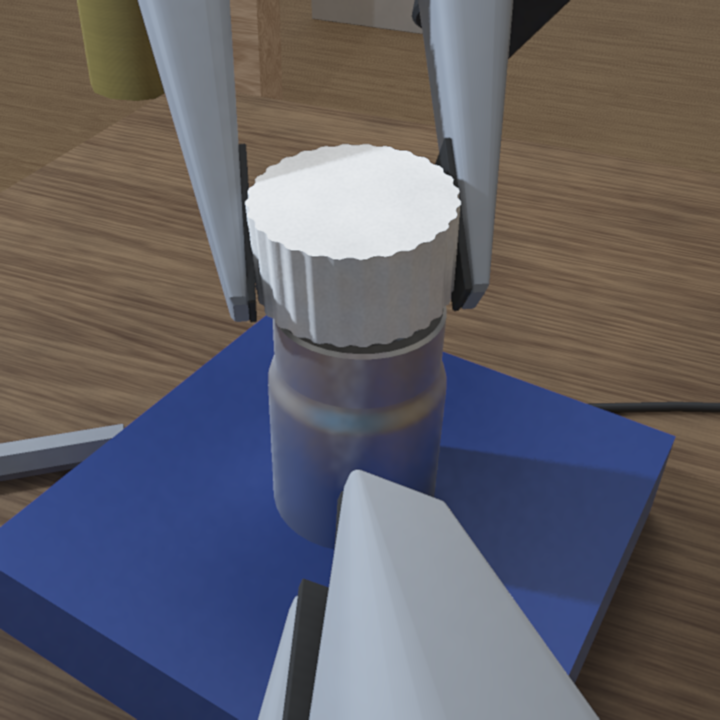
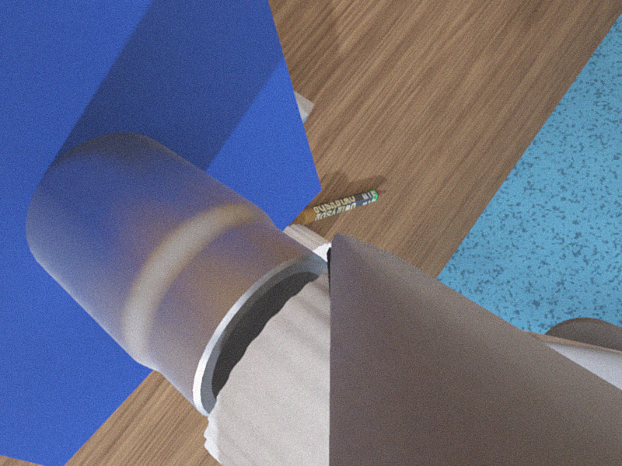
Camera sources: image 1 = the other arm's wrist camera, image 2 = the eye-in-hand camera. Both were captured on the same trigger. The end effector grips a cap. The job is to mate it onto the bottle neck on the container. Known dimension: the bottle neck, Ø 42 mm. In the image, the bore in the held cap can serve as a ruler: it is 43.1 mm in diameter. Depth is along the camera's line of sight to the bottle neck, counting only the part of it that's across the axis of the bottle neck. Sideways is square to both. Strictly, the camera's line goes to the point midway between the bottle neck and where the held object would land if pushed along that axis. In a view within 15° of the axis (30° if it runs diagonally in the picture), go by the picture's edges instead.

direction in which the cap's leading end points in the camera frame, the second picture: [-0.77, -0.51, 0.38]
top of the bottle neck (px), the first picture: x=359, y=303
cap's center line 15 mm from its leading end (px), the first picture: x=353, y=228
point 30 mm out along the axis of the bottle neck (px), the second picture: x=384, y=428

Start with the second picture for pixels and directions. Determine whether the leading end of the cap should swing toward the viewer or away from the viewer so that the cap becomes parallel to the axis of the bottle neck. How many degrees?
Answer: 6 deg away
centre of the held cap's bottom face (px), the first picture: x=354, y=281

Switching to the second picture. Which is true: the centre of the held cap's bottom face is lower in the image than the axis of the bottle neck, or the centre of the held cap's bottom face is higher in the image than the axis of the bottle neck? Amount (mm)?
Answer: 1.6 mm lower
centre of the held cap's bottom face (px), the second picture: x=286, y=360
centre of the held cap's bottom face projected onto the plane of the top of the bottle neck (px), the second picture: x=267, y=344
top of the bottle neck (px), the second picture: x=272, y=339
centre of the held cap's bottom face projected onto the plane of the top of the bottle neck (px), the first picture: x=354, y=301
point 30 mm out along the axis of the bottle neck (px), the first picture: x=363, y=189
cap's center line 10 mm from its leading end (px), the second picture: x=323, y=389

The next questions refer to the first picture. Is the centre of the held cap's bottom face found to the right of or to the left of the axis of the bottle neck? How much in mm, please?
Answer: 1.3 mm left

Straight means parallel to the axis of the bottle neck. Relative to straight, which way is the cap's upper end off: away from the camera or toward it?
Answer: Its upper end is off toward the camera.

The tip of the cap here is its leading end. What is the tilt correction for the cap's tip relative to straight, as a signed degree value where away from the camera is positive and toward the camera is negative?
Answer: -5°
